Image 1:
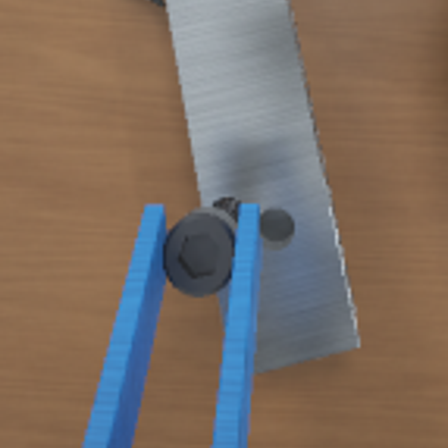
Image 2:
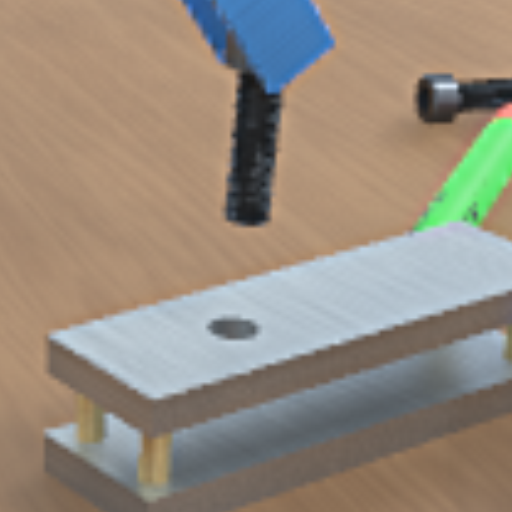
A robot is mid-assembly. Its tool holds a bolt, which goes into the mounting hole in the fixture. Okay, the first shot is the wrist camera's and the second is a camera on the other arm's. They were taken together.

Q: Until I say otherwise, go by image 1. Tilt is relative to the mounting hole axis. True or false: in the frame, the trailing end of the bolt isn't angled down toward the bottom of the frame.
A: True
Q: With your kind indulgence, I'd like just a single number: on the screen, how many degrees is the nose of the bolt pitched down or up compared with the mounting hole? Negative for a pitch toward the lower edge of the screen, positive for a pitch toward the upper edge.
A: -2°
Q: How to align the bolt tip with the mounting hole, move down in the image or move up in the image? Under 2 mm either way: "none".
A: Down
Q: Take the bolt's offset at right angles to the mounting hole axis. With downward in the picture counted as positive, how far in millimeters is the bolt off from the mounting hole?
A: -5.9 mm
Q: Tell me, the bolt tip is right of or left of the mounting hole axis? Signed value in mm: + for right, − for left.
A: -8.7
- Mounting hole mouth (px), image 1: (274, 229)
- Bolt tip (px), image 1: (227, 217)
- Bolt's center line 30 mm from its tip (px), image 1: (202, 251)
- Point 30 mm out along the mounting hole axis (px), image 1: (266, 270)
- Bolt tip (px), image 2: (246, 219)
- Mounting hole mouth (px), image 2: (233, 328)
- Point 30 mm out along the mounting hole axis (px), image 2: (246, 157)
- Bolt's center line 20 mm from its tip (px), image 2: (258, 103)
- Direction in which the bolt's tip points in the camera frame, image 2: [-0.04, 0.91, 0.40]
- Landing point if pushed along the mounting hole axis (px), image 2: (239, 303)
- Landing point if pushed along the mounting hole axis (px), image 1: (235, 200)
